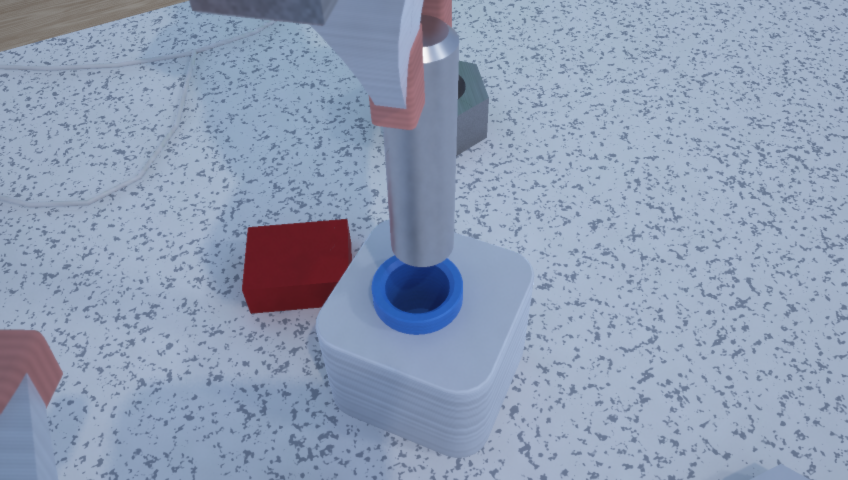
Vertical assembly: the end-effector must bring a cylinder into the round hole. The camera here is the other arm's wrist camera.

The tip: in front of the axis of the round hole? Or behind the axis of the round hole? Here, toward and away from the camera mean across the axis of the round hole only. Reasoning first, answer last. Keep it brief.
Tip at [422, 248], round hole at [417, 283]
Gap along the axis ≈ 12.3 mm
Pushed straight in, it lands at [423, 278]
Its miss has a component of 5.3 px away from the viewer
Scale that way ≈ 3.01 px/mm
Offset = 5.3 / 3.01 = 1.8 mm
Final answer: behind

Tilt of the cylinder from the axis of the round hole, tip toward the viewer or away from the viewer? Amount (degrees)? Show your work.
If it were straight, the cylinder would be seen about 40° from end-on
It's seen about 42° from end-on
Its upper end leans 42 - 40 = 2° away from the viewer, so its tip points toward the viewer
Final answer: toward, 2°
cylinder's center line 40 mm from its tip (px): [419, 121]
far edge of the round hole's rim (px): [416, 258]
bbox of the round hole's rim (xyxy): [384, 258, 449, 310]
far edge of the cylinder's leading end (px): [421, 231]
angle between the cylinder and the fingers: 2°
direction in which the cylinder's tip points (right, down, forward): [0.01, 0.68, 0.74]
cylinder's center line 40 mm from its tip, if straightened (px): [417, 126]
